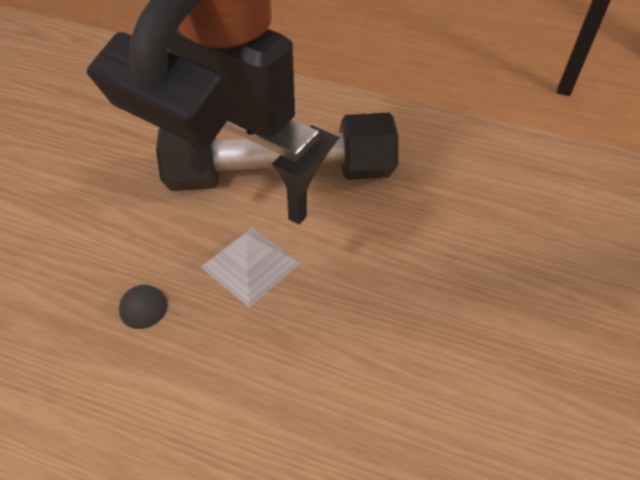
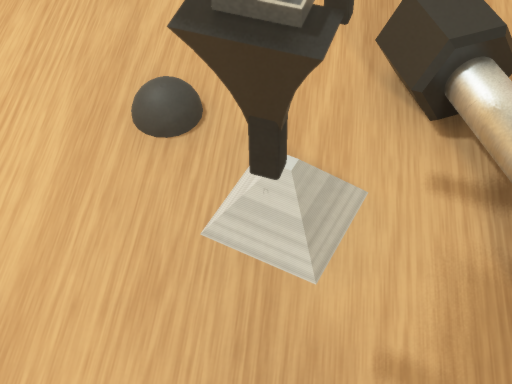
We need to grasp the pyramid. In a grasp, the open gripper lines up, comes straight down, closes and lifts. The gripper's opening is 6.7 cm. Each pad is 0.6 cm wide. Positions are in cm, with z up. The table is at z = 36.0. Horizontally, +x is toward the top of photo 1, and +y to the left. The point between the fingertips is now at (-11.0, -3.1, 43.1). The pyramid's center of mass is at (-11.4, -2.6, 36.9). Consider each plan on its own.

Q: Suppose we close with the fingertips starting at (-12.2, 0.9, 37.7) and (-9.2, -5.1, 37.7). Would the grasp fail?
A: Yes

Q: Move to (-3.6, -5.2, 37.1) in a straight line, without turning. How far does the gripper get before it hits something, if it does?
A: About 6.7 cm

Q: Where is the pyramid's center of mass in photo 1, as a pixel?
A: (249, 257)

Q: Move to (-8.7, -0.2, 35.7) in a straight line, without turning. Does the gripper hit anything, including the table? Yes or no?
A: Yes
